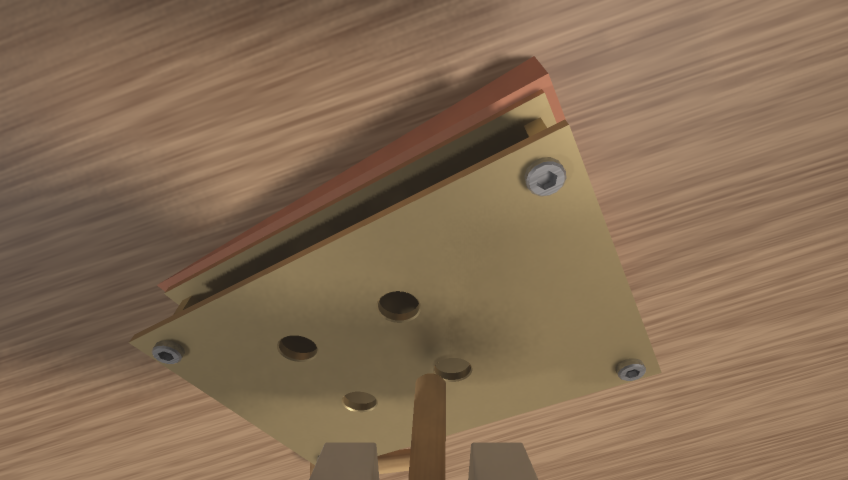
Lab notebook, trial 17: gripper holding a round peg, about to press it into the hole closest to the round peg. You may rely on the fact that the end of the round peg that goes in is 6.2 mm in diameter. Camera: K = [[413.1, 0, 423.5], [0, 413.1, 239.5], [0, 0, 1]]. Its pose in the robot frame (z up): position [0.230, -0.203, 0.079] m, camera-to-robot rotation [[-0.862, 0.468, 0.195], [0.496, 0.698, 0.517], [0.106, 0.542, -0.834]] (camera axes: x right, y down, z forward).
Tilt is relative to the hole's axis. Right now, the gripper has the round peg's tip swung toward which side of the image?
Right

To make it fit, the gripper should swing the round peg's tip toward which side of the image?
Left

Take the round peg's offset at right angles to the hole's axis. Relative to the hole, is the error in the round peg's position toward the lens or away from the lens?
Toward the lens

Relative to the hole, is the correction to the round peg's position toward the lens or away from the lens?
Away from the lens

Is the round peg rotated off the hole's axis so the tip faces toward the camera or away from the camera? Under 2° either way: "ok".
ok

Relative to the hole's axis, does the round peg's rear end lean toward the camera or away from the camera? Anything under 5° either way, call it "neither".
neither

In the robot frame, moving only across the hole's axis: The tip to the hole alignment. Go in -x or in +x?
-x

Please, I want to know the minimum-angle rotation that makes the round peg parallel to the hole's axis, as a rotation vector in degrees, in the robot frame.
[-2, -2, 0]

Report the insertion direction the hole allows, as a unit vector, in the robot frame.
[-0.12, 0.00, -0.99]

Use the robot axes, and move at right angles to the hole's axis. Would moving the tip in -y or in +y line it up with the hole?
+y
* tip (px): (430, 379)
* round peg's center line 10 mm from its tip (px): (429, 426)
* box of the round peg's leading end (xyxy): [420, 373, 441, 385]
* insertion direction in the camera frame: [0.00, -0.60, 0.80]
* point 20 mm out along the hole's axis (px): (459, 468)
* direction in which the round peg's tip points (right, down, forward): [0.05, -0.59, 0.81]
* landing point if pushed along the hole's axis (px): (430, 367)
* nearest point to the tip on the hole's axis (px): (453, 382)
